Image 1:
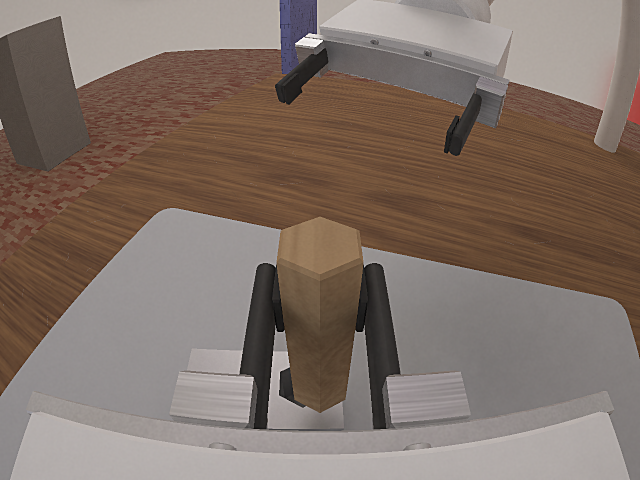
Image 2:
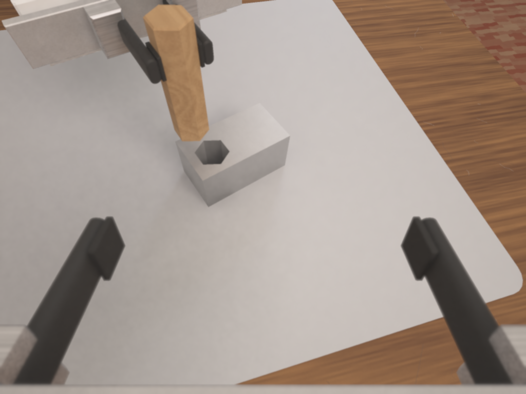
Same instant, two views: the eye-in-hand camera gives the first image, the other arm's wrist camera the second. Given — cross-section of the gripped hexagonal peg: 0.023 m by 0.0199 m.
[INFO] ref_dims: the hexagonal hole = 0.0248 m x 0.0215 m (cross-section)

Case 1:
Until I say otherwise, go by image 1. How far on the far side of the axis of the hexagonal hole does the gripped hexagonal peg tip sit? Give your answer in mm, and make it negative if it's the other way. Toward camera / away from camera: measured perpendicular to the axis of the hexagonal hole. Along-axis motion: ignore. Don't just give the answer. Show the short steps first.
Image 1: tip at [319, 388], hexagonal hole at [303, 383]
Image 2: tip at [192, 130], hexagonal hole at [212, 152]
Let g be the gap along the axis, d the offset away from image 1's camera, and s the offset to the right in image 1
s ≈ 7.2 mm
In image 1 it looks -2.5 mm out along the axis: 0.45 g + 0.89 d - 0.04 s = -2.5
In image 2 it looks 15.7 mm out along the axis: 0.62 g - 0.71 d - 0.33 s = 15.7
Solving: g = 16.7 mm, d = -10.9 mm
Final answer: -10.9
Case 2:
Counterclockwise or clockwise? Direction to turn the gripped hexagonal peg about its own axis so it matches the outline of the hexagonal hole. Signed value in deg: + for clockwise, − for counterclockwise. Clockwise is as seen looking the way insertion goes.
-1
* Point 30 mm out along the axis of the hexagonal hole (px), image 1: [300, 349]
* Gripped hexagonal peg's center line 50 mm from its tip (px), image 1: [319, 313]
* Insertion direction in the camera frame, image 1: [0.00, 0.76, 0.65]
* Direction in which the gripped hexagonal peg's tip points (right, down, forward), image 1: [0.00, 0.76, 0.65]
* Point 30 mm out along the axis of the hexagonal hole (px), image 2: [207, 122]
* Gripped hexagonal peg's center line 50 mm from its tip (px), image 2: [178, 66]
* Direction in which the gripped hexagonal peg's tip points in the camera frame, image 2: [-0.05, 0.51, 0.86]
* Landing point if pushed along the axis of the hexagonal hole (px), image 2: [195, 146]
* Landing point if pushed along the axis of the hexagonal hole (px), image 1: [319, 404]
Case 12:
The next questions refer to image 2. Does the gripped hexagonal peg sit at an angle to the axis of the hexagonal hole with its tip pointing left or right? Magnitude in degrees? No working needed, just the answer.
0 deg
